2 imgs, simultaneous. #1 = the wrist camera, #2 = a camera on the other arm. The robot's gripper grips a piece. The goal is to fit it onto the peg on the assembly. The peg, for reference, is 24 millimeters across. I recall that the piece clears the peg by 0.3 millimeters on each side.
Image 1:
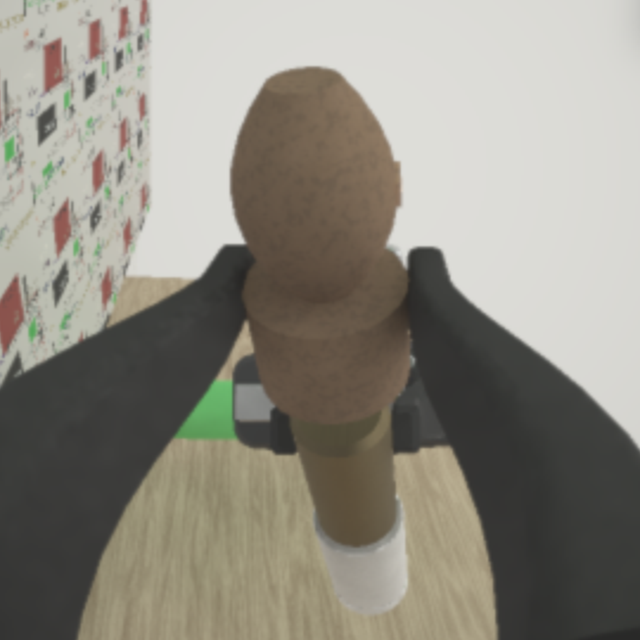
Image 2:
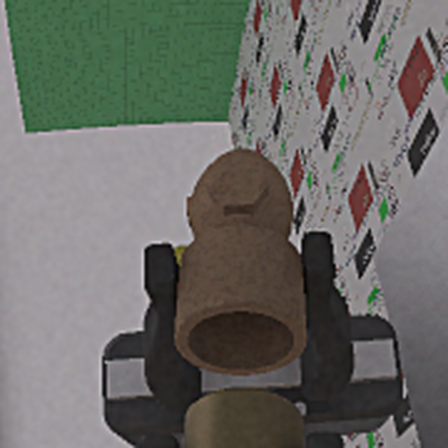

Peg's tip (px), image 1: [339, 410]
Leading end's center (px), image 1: [334, 367]
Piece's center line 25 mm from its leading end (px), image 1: [323, 271]
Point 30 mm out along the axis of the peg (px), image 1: [324, 327]
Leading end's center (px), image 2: [240, 342]
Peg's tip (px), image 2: [244, 414]
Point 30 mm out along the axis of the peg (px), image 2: [247, 305]
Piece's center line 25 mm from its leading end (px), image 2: [241, 259]
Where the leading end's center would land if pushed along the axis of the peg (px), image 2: [238, 428]
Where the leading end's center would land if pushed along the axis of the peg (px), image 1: [345, 429]
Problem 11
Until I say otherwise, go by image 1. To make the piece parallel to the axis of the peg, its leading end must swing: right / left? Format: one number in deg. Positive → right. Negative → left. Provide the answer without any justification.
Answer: 2
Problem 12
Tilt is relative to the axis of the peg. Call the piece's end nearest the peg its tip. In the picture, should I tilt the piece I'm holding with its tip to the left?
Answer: No
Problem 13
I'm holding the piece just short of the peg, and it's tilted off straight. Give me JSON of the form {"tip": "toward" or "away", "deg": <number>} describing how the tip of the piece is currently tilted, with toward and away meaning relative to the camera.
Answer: {"tip": "toward", "deg": 5}
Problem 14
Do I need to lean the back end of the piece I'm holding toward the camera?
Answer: Yes.
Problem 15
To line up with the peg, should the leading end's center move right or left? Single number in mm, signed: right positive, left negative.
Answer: -0.6
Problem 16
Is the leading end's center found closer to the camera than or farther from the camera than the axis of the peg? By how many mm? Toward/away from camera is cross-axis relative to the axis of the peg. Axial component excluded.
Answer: 5.5 mm closer
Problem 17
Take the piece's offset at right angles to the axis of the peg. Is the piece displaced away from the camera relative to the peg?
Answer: No
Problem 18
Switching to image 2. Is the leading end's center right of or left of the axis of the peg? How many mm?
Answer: 1.2 mm left
